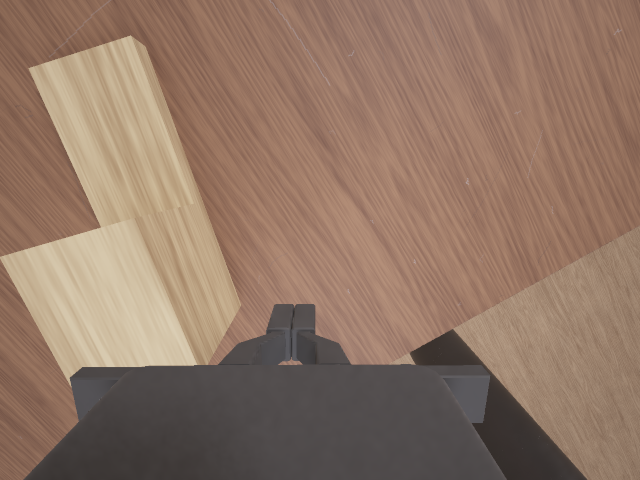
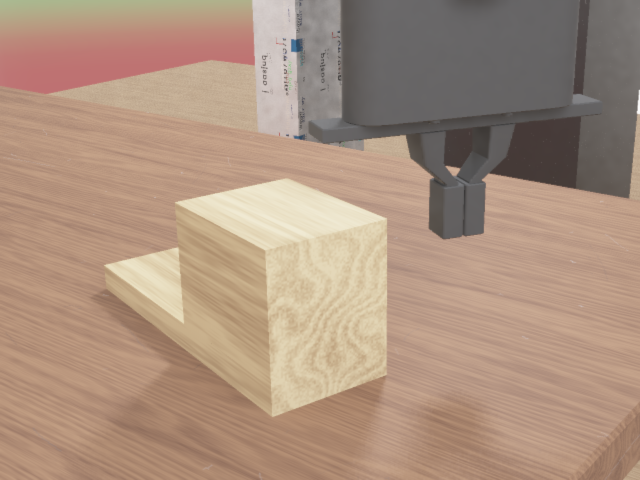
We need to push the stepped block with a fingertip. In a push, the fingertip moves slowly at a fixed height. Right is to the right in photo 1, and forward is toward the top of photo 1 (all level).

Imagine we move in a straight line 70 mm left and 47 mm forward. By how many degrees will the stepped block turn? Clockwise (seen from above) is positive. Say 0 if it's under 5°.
-17

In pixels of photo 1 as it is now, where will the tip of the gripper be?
(141, 225)

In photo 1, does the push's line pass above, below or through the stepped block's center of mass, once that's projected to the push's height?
Above it

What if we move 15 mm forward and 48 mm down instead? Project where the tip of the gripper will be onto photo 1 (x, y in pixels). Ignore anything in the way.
(299, 261)

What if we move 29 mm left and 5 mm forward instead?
(236, 309)
